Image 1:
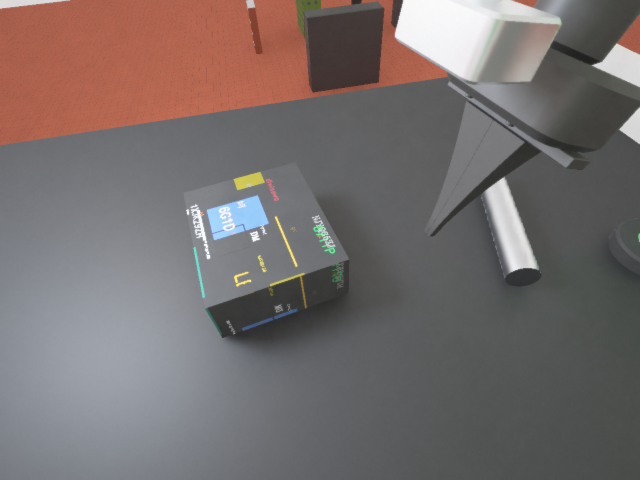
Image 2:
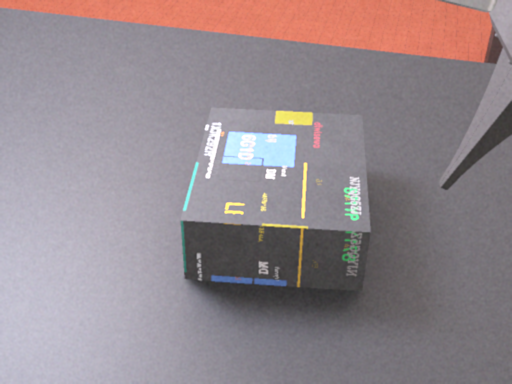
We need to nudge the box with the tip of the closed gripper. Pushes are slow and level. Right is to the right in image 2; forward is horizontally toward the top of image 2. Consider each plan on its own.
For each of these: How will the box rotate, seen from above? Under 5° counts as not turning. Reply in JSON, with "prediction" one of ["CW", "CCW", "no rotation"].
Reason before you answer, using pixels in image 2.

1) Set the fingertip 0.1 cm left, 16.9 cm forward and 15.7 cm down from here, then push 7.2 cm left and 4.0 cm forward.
Center of mass: [280, 191]
Path: [377, 213] to [300, 188]
Looking along the push, its line passes 4.0 cm right of the center of mass.
Pushing on the right turns it counterclockwise.
Answer: {"prediction": "CCW"}

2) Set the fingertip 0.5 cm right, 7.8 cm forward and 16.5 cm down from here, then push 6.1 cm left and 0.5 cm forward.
Center of mass: [280, 191]
Path: [396, 285] to [327, 280]
Looking along the push, its line passes 8.9 cm left of the center of mass.
Pushing on the left turns it clockwise.
Answer: {"prediction": "CW"}

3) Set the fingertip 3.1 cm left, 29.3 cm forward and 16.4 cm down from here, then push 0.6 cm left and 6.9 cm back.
Center of mass: [280, 191]
Path: [334, 149] to [334, 185]
Looking along the push, its line passes 5.5 cm left of the center of mass.
Pushing on the left turns it clockwise.
Answer: {"prediction": "CW"}

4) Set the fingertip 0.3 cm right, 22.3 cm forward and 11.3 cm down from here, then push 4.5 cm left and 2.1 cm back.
Center of mass: [280, 191]
Path: [378, 145] to [334, 157]
The line of the push goes through the center of mass.
That leaves almost no lever to turn it.
Answer: {"prediction": "no rotation"}

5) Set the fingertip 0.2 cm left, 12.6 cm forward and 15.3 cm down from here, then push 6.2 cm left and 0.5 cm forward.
Center of mass: [280, 191]
Path: [382, 239] to [315, 235]
Looking along the push, its line passes 4.2 cm left of the center of mass.
Pushing on the left turns it clockwise.
Answer: {"prediction": "CW"}

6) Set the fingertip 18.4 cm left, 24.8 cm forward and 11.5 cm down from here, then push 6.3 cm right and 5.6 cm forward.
Center of mass: [280, 191]
Path: [193, 132] to [254, 105]
Looking along the push, its line passes 11.2 cm left of the center of mass.
Pushing on the left turns it clockwise.
Answer: {"prediction": "CW"}
